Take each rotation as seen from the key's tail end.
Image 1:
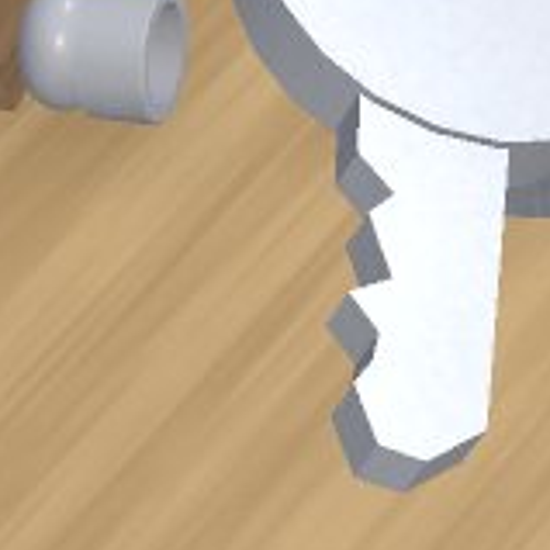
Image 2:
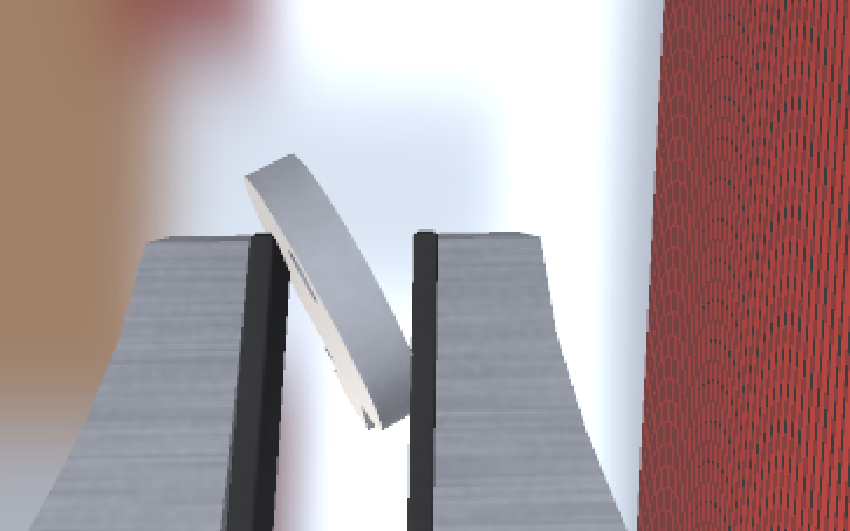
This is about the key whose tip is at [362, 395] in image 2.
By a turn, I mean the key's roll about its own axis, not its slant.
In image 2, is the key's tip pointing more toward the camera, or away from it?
away
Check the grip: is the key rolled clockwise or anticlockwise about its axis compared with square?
anticlockwise
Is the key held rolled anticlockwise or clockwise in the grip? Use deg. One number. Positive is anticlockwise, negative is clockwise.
30
